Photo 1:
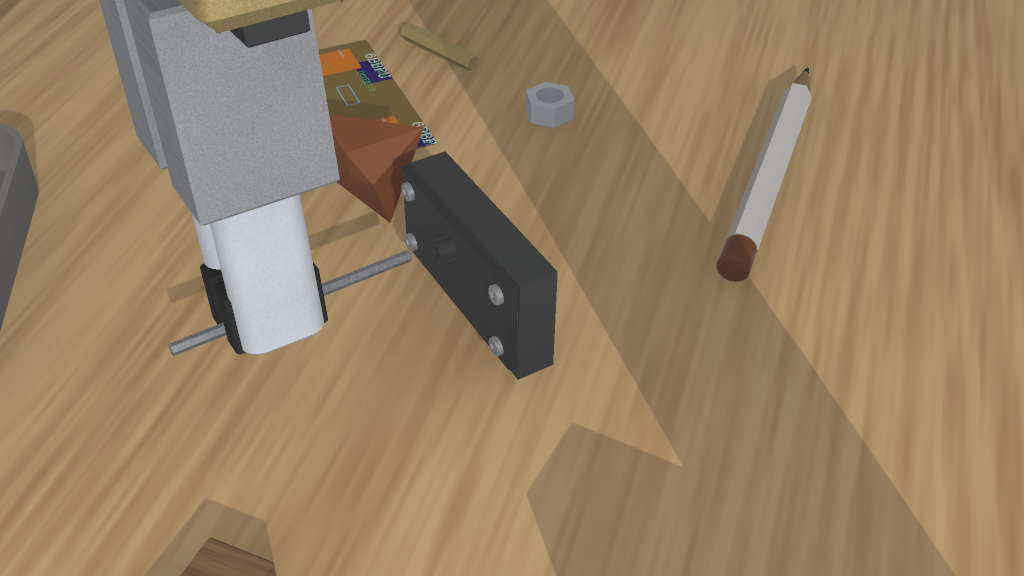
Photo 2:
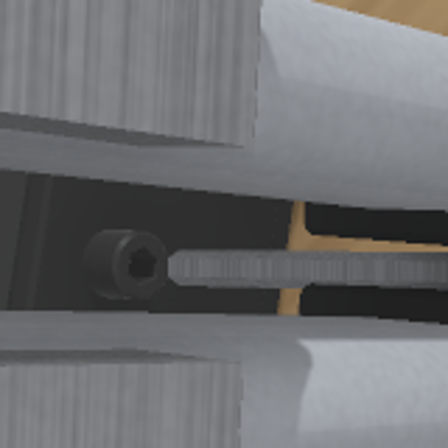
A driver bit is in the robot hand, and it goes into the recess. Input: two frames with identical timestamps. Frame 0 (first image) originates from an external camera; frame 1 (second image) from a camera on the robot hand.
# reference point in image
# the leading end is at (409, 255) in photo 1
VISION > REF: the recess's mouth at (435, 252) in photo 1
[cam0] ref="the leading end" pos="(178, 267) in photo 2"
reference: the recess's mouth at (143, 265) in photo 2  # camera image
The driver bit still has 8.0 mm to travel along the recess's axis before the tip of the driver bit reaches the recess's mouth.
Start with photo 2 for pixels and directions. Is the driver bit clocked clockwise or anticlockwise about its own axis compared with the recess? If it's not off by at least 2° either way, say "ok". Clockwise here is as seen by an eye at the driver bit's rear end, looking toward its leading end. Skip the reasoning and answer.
Anticlockwise
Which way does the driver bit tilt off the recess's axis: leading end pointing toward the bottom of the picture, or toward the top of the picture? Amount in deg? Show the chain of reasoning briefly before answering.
Leading end at (178, 267)
30 mm back along its center line: (420, 271)
If it were straight, that would be at (418, 285)
The difference has a component of 13.3 px toward the top of the picture
At about 11.95 px/mm, that's 13.3 / 11.95 = 1.1 mm
Its rear end leans asin(1.1 / 30) = 2° that way, so its leading end points toward the bottom of the picture
Final answer: Down, 2°
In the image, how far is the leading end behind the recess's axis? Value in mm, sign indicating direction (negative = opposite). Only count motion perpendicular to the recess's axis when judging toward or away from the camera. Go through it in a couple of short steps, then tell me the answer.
Photo 2: leading end at (178, 267), recess at (143, 265)
Photo 1: leading end at (409, 255), recess at (435, 252)
Let g be the gap along the axis, d the offset away from photo 2's camera, and s the offset downward in photo 2
s ≈ -0.1 mm
In photo 2 it looks 3.2 mm out along the axis: 0.63 g + 0.77 d = 3.2
In photo 1 it looks 7.0 mm out along the axis: 0.94 g + 0.2 d + 0.27 s = 7.0
Solving: g = 8.0 mm, d = -2.4 mm
Final answer: -2.4
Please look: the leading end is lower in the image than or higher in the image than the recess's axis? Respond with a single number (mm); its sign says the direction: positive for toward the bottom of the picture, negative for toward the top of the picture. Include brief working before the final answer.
Leading end at (178, 267), recess at (143, 265)
Gap along the axis ≈ 8.0 mm
Pushed straight in, it lands at (123, 263)
Its miss has a component of 0.6 px toward the top of the picture
Scale that way ≈ 10.11 px/mm
Offset = 0.6 / 10.11 = 0.1 mm
Final answer: -0.1
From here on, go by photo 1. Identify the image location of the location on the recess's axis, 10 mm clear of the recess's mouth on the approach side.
(404, 264)
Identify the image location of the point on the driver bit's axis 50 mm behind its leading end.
(242, 321)
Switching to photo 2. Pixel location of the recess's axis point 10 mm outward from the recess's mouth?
(211, 270)
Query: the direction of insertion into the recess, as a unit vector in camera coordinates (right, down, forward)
[-0.82, -0.08, 0.57]
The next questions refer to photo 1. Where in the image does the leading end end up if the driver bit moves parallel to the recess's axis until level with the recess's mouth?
(435, 246)
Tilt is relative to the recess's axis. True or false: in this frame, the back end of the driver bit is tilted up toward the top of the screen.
False
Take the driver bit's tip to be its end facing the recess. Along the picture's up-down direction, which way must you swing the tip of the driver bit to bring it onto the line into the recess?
Downward
